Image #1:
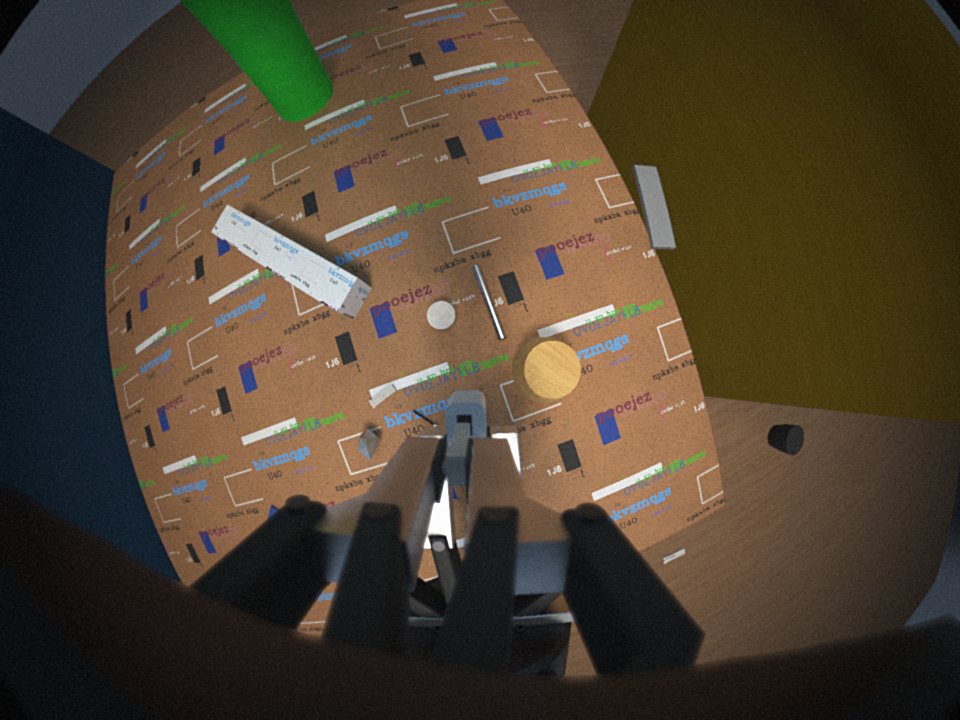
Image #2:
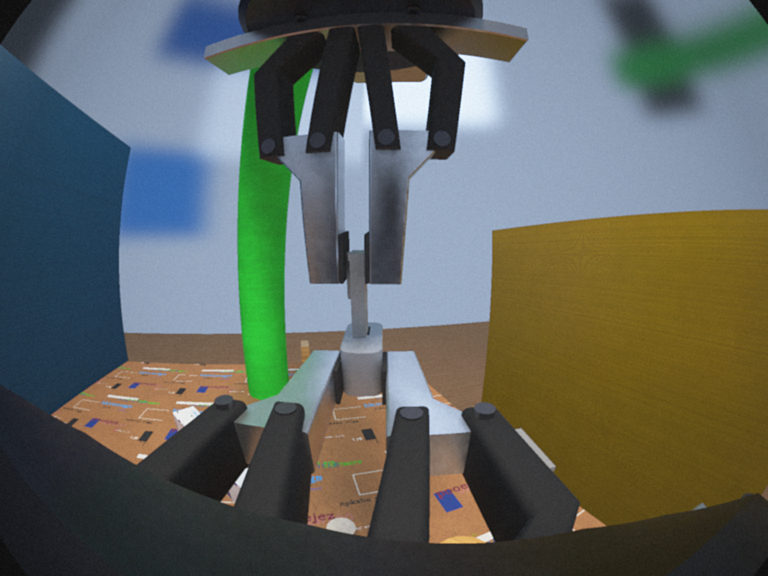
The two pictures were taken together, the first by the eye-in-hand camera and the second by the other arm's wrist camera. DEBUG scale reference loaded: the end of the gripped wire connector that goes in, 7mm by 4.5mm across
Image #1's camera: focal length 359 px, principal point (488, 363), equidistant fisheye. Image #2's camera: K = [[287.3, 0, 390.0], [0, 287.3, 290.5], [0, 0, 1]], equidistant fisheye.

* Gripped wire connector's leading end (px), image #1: (463, 433)
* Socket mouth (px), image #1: (464, 425)
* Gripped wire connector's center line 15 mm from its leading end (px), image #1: (460, 452)
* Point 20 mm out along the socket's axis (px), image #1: (460, 450)
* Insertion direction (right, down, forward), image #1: [-0.01, -0.17, 0.99]
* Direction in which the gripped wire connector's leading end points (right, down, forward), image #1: [-0.01, -0.17, 0.99]
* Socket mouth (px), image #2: (362, 330)
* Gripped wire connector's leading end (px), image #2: (360, 333)
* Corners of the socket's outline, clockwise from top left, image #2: (356, 326), (370, 326), (369, 335), (354, 335)
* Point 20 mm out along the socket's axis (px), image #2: (361, 273)
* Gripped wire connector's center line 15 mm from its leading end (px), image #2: (359, 290)
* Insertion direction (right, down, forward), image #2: [0.00, 0.96, 0.28]
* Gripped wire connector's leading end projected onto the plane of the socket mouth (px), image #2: (360, 333)
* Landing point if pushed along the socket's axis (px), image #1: (463, 432)
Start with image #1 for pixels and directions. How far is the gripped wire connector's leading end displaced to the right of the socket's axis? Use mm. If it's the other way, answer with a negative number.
0.0
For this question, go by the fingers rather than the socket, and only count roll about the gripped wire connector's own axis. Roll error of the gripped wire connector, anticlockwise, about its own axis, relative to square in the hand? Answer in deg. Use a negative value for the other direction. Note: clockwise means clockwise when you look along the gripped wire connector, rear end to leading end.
0
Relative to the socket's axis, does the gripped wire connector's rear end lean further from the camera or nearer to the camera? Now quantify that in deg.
0°
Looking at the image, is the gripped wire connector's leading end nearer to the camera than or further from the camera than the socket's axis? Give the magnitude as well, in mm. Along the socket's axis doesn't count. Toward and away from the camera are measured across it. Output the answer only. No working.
Further, 2.6 mm
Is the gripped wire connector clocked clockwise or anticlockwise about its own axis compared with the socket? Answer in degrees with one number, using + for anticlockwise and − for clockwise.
-2
